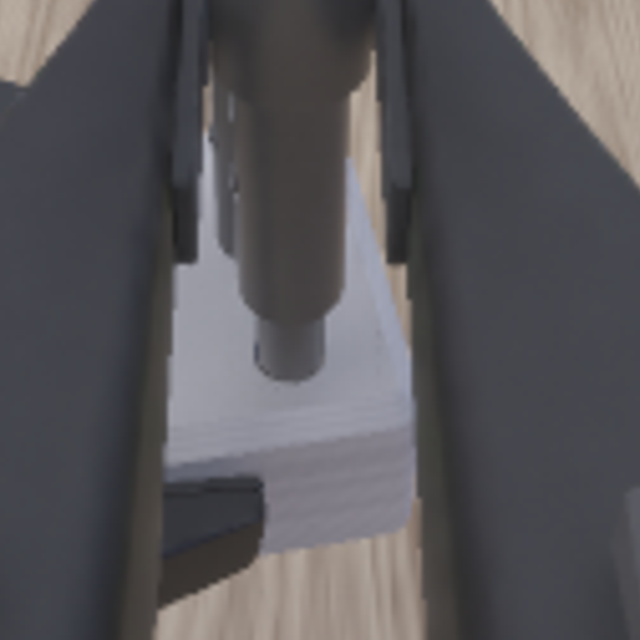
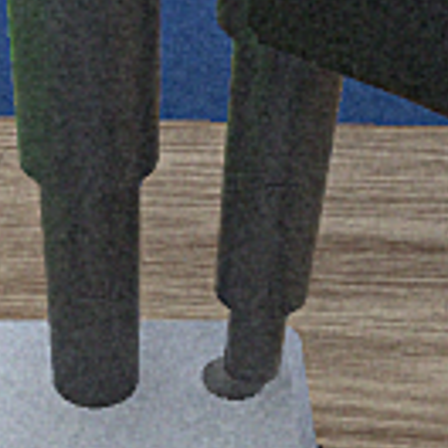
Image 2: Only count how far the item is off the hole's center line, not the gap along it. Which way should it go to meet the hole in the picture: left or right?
Left
